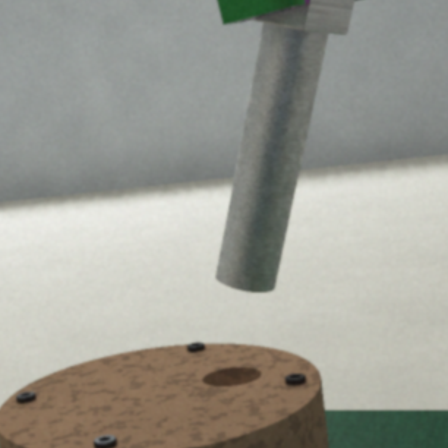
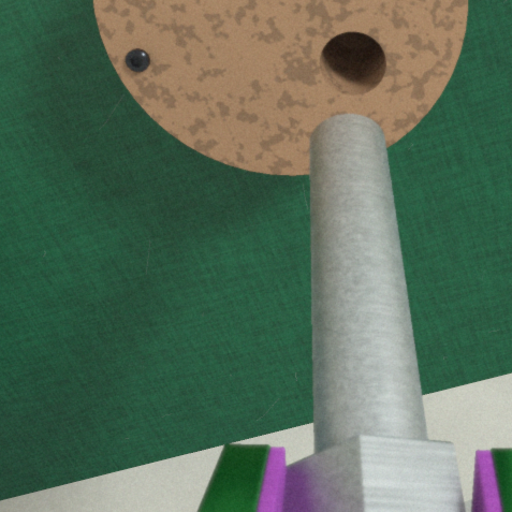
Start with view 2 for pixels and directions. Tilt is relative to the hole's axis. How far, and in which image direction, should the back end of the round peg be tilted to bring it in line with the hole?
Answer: 6° to the left
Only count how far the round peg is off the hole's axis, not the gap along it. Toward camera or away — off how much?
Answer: 10 mm away from the camera.
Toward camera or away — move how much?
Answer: 10 mm toward the camera.
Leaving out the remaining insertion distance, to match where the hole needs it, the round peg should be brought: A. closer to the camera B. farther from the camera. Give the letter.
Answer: A
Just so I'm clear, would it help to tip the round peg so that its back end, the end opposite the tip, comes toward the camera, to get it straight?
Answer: Yes
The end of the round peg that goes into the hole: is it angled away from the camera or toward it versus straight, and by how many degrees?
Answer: Toward the camera, 17°
